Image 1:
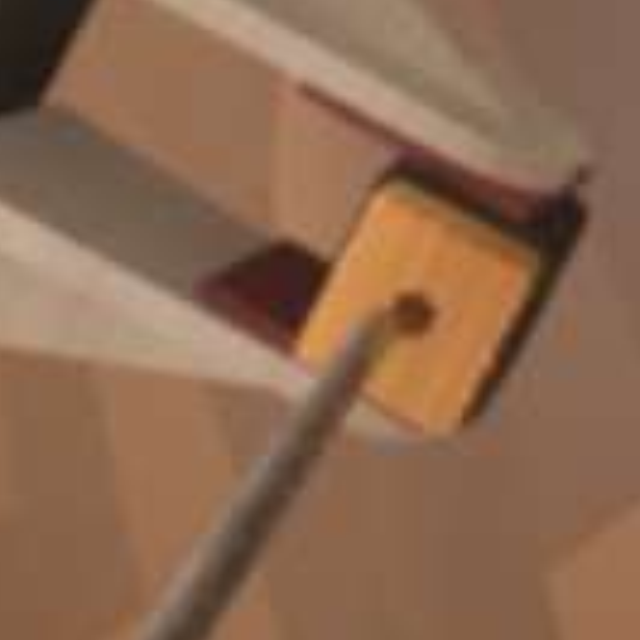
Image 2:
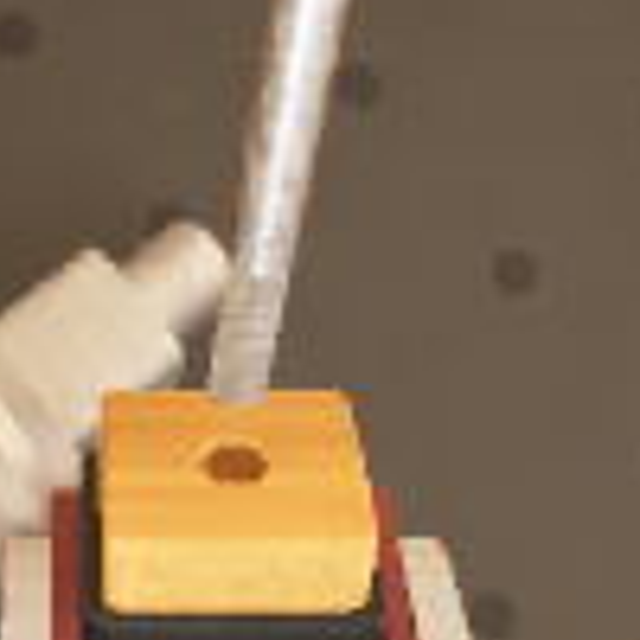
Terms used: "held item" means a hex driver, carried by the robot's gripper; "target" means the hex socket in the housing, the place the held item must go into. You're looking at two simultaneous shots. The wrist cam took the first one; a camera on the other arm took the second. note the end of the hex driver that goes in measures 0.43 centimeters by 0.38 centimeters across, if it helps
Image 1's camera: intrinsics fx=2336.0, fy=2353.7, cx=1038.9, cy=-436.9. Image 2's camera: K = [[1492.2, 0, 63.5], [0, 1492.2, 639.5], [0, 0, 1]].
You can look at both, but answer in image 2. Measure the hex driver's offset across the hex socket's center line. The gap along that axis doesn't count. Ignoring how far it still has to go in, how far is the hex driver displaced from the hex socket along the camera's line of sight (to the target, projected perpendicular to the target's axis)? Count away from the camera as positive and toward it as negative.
-2 mm
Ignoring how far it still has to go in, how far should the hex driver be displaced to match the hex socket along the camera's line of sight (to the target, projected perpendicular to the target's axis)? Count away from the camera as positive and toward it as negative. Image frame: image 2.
+2 mm
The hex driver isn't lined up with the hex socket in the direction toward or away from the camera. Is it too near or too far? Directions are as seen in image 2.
Too near
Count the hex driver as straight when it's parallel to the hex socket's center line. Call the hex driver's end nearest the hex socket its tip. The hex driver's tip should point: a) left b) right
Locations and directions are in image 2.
b
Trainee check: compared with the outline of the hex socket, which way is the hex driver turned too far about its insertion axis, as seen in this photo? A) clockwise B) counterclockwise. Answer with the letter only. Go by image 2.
B
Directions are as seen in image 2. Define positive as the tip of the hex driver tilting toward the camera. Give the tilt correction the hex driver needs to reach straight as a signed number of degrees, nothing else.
-4
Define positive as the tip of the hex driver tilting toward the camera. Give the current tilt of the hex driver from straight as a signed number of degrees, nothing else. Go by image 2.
4
